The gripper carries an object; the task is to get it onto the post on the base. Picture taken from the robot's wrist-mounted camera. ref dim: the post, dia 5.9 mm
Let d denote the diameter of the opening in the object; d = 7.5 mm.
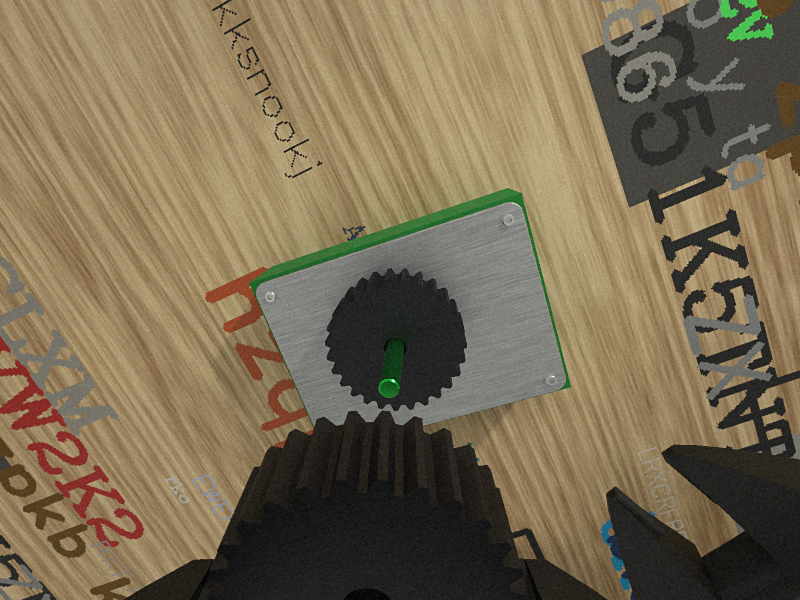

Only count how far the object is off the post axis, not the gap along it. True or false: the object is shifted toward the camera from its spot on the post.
False

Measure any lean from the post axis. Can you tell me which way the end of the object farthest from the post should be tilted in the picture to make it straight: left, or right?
Left

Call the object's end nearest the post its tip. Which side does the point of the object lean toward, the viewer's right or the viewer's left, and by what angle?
The viewer's left, 3.4°

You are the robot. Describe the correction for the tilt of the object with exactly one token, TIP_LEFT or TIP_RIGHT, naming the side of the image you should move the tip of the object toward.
TIP_RIGHT

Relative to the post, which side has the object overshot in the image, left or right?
Right

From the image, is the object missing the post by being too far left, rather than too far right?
No

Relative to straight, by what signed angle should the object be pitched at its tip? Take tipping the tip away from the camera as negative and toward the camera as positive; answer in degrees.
-2.3°

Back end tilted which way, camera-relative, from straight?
Away from the camera.
